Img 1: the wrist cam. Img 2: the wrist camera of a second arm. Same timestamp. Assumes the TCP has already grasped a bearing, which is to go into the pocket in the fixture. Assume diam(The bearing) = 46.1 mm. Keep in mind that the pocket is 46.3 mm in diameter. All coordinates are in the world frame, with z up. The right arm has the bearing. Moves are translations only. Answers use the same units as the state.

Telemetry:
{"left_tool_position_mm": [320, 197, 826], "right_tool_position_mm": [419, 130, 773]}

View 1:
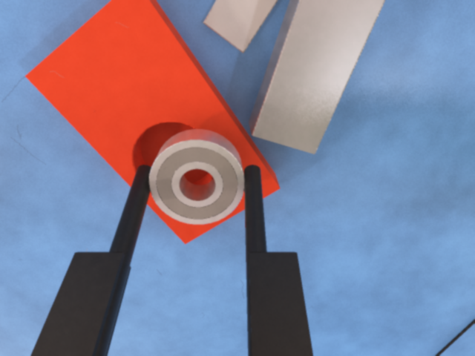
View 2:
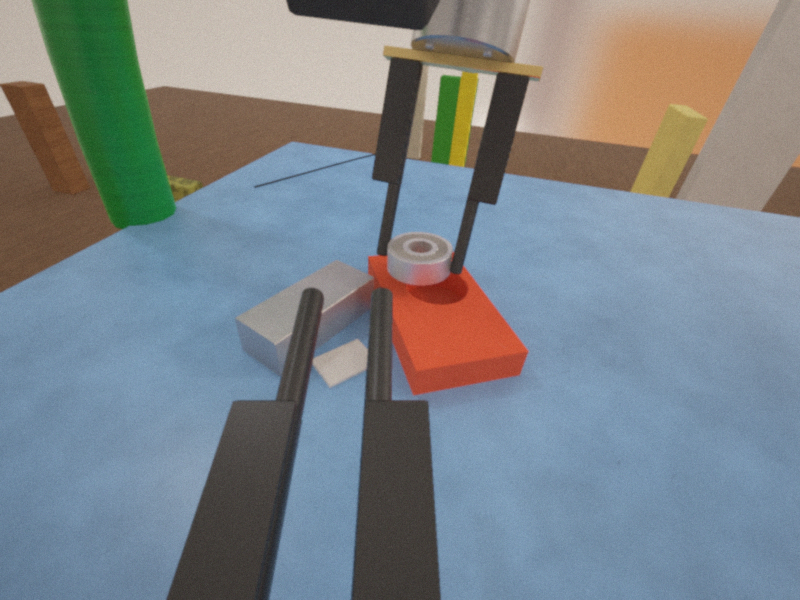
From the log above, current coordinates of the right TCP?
[419, 130, 773]
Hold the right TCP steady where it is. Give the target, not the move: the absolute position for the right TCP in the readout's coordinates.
[419, 130, 773]
